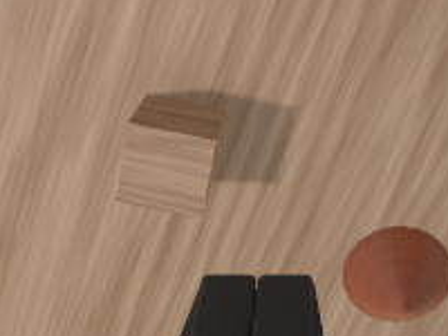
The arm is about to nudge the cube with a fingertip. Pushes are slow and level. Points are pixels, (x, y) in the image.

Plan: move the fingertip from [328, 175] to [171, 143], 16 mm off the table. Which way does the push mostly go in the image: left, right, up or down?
left

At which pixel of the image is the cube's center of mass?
[173, 154]

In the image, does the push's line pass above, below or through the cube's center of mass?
Above it

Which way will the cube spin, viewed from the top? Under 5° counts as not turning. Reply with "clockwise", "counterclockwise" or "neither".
counterclockwise
